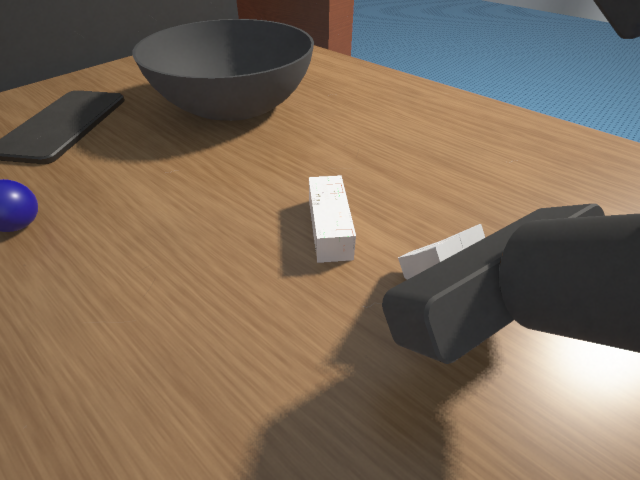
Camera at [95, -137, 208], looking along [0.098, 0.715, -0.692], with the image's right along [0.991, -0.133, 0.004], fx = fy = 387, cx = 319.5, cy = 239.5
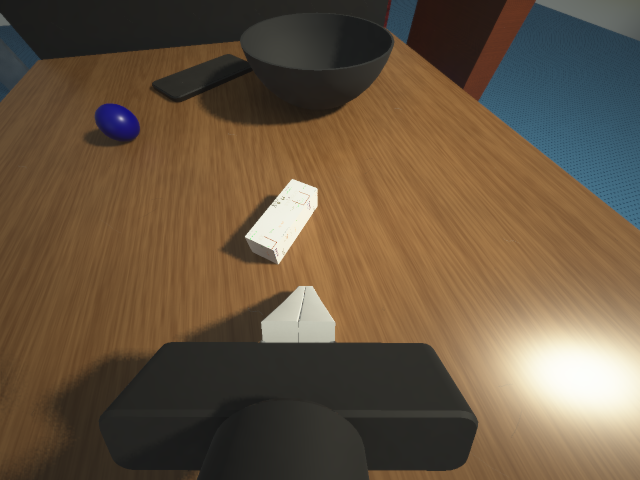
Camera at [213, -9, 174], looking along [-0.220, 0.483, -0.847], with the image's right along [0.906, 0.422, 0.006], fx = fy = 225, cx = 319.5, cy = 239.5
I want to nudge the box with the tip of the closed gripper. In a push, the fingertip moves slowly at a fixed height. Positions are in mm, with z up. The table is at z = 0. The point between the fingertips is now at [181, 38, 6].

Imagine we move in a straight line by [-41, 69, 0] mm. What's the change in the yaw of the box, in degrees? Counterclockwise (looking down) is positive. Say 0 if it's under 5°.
13
